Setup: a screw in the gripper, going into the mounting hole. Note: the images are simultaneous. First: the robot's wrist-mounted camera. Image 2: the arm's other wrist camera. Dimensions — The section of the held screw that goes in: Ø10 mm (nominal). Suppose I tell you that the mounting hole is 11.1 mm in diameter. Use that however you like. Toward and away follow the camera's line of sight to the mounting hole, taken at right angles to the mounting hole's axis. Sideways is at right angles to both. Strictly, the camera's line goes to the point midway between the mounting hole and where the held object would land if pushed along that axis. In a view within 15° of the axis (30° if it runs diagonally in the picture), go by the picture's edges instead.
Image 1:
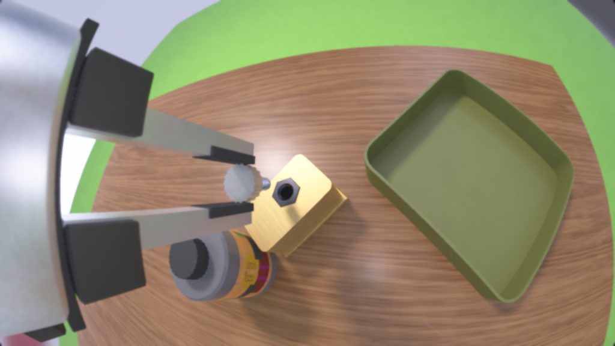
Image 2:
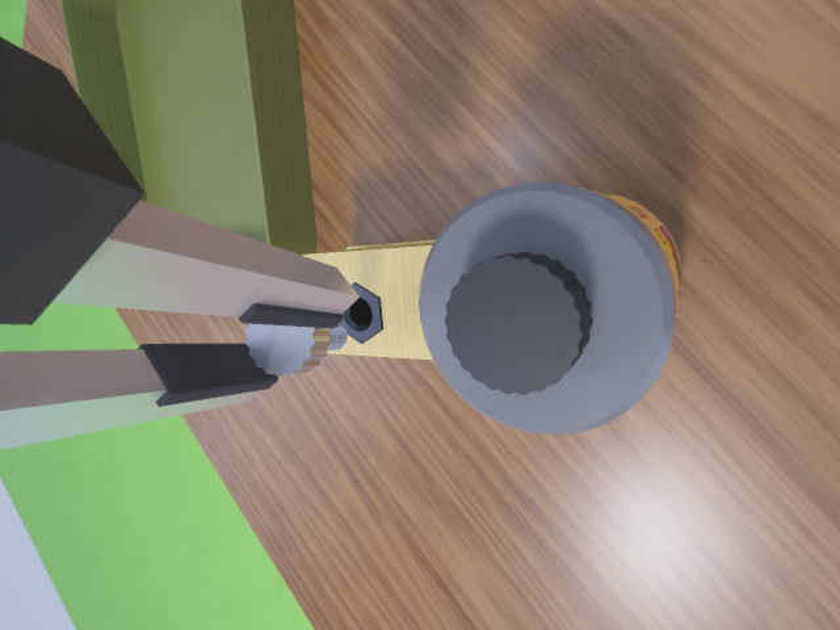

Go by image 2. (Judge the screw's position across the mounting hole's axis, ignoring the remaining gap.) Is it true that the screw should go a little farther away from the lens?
Yes

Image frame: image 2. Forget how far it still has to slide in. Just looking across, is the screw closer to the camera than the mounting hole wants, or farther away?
closer

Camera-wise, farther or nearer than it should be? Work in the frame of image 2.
Nearer

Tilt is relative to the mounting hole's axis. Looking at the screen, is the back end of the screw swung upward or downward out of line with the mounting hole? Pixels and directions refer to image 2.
upward

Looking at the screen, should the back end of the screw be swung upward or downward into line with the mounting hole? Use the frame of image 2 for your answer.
downward

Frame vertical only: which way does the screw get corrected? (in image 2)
Toward the top

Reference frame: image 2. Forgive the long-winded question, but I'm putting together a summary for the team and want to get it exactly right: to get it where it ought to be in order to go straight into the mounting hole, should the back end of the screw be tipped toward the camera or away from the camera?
Away

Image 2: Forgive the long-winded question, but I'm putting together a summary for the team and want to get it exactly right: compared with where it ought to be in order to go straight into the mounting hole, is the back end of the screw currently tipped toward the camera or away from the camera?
Toward

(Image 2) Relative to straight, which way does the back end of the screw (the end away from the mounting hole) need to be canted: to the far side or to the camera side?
Far side
